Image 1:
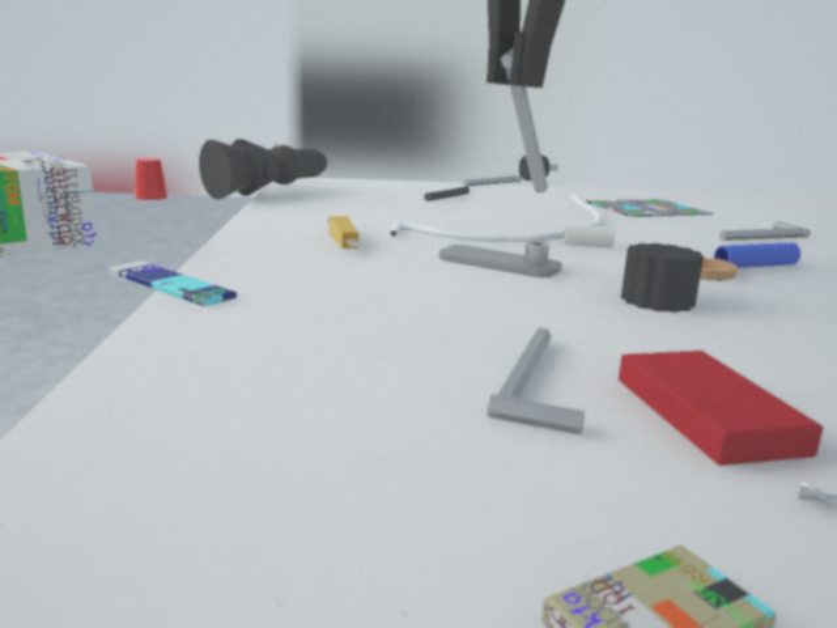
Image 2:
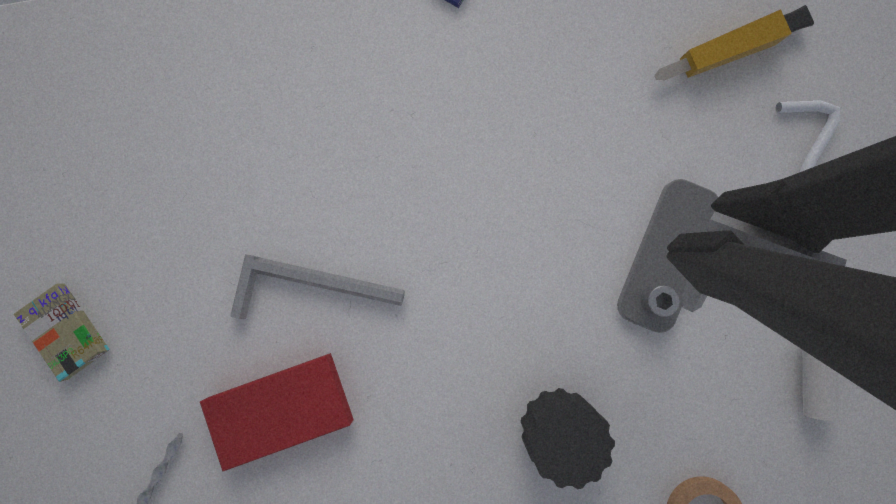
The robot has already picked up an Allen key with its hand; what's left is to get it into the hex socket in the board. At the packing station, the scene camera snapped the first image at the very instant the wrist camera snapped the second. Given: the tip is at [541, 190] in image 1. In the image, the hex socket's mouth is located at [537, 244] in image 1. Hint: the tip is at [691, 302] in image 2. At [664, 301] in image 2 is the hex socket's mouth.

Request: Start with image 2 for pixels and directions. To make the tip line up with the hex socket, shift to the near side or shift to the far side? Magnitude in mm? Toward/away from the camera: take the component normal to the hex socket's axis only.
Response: far side, 2.3 mm
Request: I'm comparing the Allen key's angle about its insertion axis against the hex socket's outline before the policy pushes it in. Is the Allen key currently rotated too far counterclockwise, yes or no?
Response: No.
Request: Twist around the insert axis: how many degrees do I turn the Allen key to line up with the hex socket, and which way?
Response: 7.0°, counterclockwise
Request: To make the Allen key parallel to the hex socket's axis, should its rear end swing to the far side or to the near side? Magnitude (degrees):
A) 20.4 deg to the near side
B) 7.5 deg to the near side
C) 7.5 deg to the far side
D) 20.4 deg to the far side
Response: D
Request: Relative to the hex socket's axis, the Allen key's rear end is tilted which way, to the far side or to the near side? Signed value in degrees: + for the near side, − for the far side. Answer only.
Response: 20.4
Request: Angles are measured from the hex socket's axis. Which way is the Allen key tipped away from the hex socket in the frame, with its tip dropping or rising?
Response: dropping
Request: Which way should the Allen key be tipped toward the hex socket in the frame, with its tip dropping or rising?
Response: rising
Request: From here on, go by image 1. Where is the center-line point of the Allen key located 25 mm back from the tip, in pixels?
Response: [531, 144]
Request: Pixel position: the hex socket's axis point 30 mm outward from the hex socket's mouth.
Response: [543, 185]
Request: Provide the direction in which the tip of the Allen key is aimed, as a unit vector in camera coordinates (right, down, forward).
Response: [0.29, 0.79, 0.54]
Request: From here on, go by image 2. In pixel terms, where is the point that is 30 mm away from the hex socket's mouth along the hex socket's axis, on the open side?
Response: [700, 305]
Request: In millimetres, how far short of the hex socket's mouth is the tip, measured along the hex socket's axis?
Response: 27.8 mm
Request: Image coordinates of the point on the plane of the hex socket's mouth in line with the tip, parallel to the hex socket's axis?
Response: [658, 299]
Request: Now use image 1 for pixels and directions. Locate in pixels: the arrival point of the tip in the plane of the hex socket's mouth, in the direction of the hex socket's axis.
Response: [536, 245]
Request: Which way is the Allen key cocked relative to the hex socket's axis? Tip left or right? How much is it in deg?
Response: right, 16.1 deg
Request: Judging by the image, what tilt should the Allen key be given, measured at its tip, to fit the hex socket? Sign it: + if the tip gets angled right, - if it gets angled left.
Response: -16.1°
